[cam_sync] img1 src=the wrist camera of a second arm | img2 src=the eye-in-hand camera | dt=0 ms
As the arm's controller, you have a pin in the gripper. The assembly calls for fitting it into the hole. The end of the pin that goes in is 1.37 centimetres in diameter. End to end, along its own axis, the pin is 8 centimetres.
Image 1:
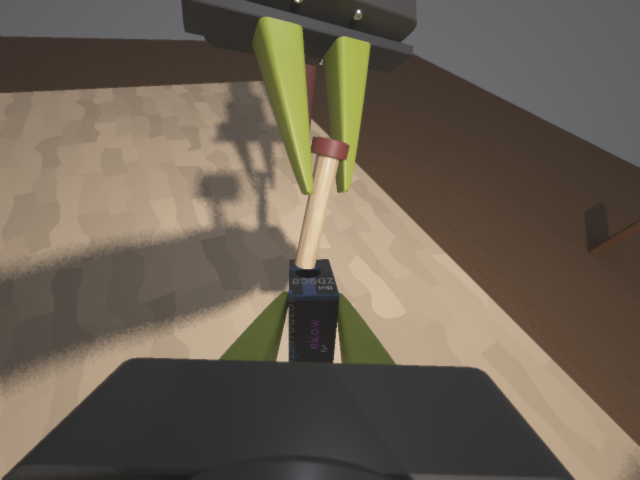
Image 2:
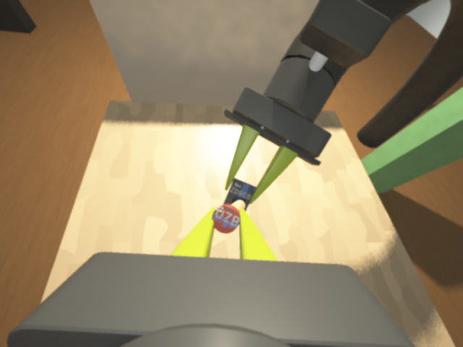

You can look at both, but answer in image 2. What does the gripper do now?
Swing the pin's back end 10.6 degrees right, pivoting on its leading end. Shift the pin 2.4 mm up in the image. Then push it straight in.
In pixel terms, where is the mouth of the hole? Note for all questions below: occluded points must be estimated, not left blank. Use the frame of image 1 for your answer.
[307, 271]
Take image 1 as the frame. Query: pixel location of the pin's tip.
[304, 264]
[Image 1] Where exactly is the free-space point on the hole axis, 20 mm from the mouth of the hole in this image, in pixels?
[308, 244]
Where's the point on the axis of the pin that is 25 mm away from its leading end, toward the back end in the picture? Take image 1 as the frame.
[312, 229]
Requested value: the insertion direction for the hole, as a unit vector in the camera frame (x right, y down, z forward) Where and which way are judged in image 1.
[-0.05, 0.92, 0.38]
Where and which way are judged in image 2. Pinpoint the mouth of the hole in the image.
[238, 203]
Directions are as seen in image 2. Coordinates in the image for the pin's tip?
[239, 205]
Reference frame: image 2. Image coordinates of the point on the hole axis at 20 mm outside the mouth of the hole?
[239, 205]
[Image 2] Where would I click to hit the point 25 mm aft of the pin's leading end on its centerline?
[236, 209]
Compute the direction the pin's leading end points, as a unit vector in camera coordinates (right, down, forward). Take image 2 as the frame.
[0.19, 0.04, 0.98]
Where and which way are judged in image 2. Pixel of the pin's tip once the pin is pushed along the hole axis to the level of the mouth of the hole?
[239, 205]
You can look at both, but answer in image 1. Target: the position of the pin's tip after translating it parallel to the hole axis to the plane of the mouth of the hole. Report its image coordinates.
[304, 269]
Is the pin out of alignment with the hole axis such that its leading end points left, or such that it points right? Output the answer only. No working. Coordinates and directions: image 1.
Left
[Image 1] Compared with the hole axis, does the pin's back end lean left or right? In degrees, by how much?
9.8 degrees right
